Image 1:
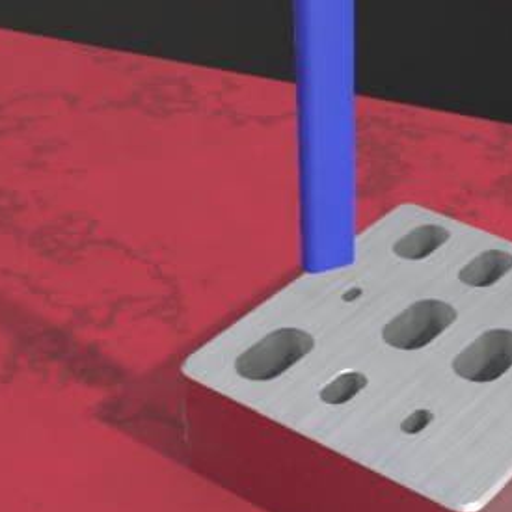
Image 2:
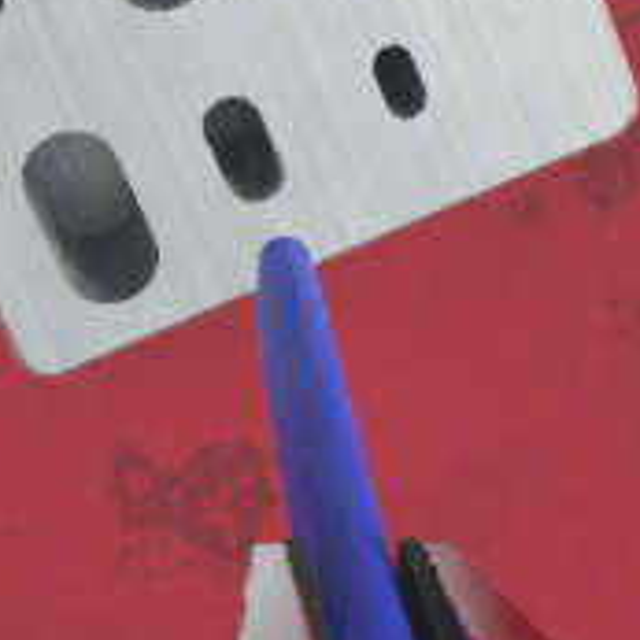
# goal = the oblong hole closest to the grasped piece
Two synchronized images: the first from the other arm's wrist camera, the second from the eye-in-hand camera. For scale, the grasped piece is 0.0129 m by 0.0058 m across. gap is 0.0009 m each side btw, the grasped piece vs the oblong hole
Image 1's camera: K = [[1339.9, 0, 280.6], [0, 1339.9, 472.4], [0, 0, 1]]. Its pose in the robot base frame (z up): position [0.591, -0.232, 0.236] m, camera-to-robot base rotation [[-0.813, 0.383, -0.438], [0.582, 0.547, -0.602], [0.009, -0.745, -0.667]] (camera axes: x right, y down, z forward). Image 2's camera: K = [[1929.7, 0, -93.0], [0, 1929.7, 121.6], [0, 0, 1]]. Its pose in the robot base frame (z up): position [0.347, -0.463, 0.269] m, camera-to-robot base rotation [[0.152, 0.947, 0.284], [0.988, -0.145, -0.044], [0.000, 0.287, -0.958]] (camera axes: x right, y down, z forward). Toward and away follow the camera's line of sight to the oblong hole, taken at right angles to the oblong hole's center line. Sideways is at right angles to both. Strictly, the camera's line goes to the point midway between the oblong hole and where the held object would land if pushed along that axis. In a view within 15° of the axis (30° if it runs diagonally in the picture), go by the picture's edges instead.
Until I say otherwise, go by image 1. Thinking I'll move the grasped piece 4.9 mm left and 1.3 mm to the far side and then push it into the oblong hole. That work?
No. That move goes the wrong way. Tilt the grasped piece's rear end 2.9 deg right and 5.5 deg to the near side, pivoting on its tip. Roll it 25.3 deg counterclockwise, as seen from its rear end. Move the grasped piece 4.9 mm right and 1.3 mm to the far side. Then slide it straight in.
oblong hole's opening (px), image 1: [343, 386]
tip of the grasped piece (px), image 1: [328, 263]
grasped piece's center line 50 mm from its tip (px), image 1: [324, 43]
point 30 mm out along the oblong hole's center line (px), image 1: [348, 283]
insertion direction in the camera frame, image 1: [-0.01, 0.74, 0.67]
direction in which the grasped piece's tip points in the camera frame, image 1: [0.04, 0.81, 0.59]
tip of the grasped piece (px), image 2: [283, 290]
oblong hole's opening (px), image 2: [243, 151]
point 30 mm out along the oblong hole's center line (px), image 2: [287, 230]
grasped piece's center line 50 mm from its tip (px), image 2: [328, 500]
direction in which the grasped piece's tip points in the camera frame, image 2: [0.11, -0.28, 0.95]
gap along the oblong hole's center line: 35.9 mm
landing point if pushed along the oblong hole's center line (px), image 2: [231, 187]
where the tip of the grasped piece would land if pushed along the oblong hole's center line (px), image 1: [323, 388]
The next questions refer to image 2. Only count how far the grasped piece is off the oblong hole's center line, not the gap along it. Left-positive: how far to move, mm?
-3.5 mm
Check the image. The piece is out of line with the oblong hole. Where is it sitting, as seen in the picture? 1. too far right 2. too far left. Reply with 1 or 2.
2
